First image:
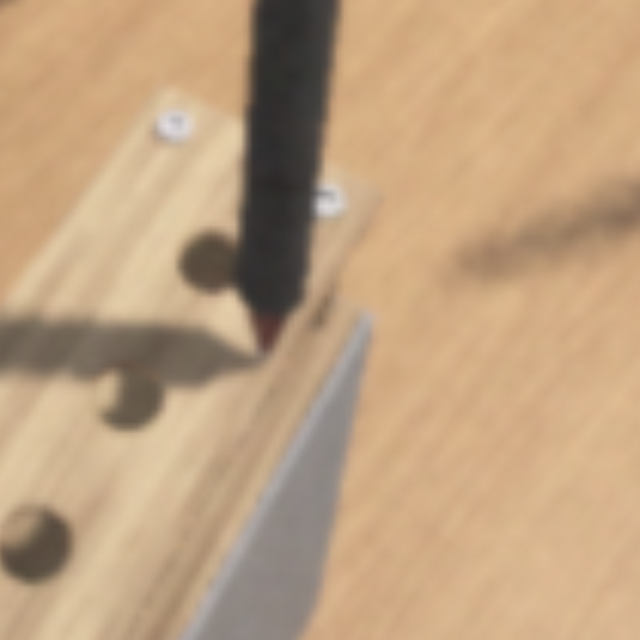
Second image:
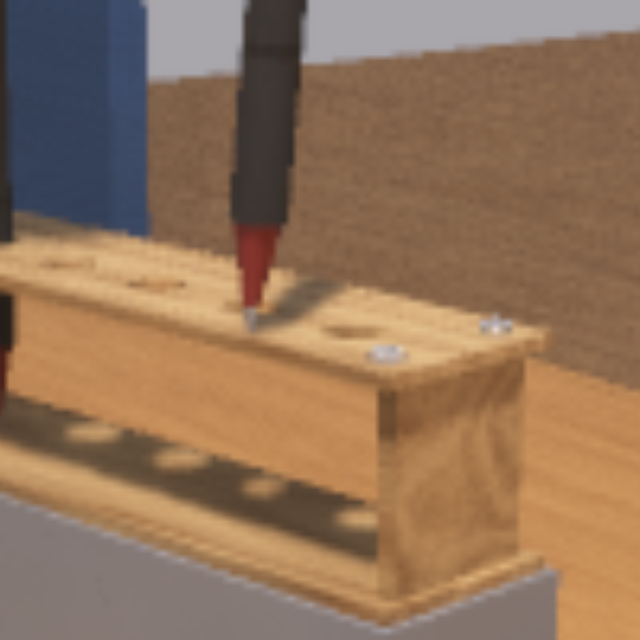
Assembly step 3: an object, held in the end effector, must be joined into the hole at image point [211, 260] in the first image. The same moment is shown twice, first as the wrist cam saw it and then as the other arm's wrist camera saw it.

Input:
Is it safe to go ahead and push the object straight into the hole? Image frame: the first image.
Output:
No. Swing the object's back end 5° towards the camera, pivoting on its bottom. Move the object 6.9 mm left and 12.7 mm away from the camera. Then guide it straight in.
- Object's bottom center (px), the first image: (264, 361)
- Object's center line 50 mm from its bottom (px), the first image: (289, 84)
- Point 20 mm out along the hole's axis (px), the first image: (213, 173)
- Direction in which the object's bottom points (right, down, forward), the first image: [0.04, 0.68, 0.73]
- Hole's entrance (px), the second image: (353, 330)
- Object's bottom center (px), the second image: (249, 333)
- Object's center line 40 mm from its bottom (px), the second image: (273, 37)
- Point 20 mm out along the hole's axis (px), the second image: (355, 185)
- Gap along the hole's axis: 0.2 mm
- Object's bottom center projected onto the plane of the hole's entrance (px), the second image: (249, 334)
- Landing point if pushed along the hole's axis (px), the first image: (264, 362)
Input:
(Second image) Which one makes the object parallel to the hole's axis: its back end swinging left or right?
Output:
Left
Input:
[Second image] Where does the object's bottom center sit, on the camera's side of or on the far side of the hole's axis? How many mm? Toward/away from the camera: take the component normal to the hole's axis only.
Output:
Camera's side, 2.4 mm
